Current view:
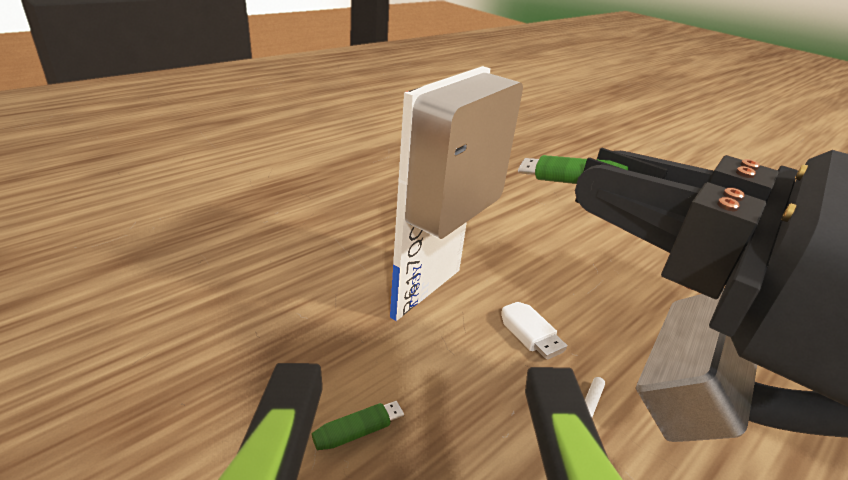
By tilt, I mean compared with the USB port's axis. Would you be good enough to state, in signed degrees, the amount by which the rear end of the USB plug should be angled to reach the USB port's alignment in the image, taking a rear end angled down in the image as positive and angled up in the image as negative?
+14°

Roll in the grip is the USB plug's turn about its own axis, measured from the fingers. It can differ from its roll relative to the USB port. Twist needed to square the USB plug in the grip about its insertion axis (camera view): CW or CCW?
CW

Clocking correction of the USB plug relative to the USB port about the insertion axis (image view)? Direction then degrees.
CW 17 deg

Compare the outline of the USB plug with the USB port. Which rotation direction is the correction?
Clockwise

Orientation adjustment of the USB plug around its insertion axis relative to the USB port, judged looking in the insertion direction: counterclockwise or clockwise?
clockwise

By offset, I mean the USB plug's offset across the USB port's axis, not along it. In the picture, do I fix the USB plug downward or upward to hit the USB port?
Fix it downward in the picture.

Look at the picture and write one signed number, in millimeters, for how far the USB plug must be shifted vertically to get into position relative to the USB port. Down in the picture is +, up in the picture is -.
+3 mm

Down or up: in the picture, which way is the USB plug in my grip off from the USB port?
up

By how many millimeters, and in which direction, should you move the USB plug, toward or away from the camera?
1 mm away from the camera

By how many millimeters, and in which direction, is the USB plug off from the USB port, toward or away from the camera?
1 mm toward the camera
